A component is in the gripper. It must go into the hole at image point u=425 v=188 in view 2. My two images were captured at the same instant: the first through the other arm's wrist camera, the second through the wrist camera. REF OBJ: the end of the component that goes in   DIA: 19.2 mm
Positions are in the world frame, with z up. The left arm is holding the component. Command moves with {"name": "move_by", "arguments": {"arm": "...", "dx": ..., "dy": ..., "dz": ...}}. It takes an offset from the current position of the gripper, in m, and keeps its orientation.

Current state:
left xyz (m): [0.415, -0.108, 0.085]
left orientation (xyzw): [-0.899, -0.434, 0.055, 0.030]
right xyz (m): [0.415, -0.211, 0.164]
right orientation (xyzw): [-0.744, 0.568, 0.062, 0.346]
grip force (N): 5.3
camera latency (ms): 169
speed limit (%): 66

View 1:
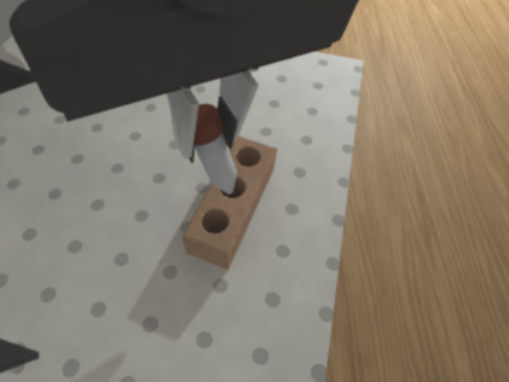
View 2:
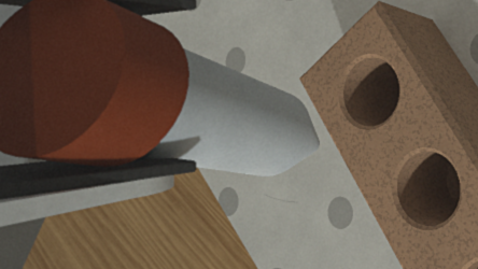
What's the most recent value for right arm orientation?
[-0.744, 0.568, 0.062, 0.346]

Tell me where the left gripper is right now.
[0.415, -0.108, 0.085]
